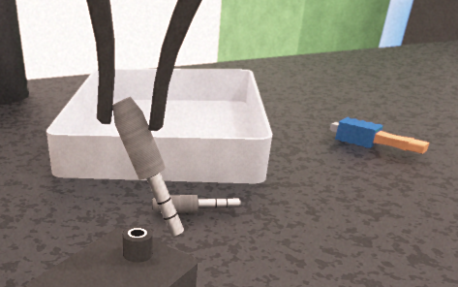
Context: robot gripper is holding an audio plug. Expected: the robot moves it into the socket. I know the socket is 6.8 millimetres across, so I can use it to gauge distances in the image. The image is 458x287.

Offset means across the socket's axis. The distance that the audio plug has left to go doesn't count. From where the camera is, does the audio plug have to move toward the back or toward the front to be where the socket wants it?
back

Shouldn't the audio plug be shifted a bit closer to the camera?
No

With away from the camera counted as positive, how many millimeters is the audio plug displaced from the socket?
-5.0 mm

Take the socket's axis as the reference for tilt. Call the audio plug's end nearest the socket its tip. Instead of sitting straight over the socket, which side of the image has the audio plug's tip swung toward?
Right

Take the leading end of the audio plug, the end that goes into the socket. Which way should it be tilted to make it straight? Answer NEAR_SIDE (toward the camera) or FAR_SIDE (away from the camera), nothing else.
FAR_SIDE

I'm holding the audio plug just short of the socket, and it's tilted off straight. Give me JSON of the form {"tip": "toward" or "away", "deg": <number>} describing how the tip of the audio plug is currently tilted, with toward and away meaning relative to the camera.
{"tip": "toward", "deg": 9}

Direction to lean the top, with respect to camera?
Toward the camera.

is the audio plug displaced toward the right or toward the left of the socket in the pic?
toward the right

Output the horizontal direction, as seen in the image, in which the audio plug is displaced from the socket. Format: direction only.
right
